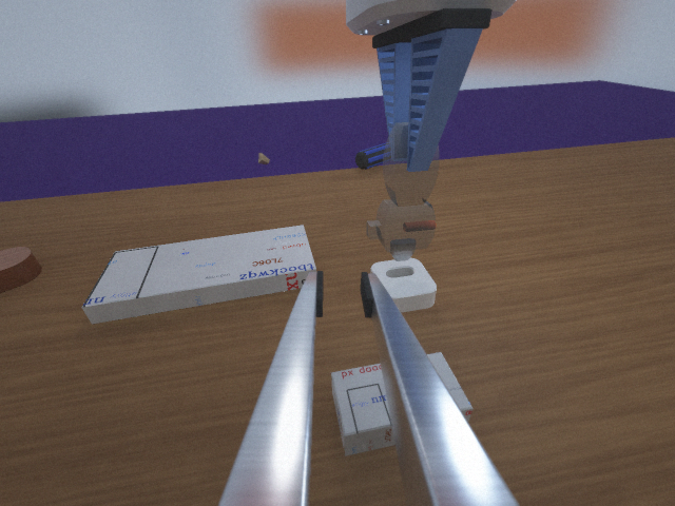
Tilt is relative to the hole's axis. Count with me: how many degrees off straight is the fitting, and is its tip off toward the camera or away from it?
6.4 degrees, toward the camera.
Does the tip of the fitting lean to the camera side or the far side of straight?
It leans to the camera side, by 6.4°.
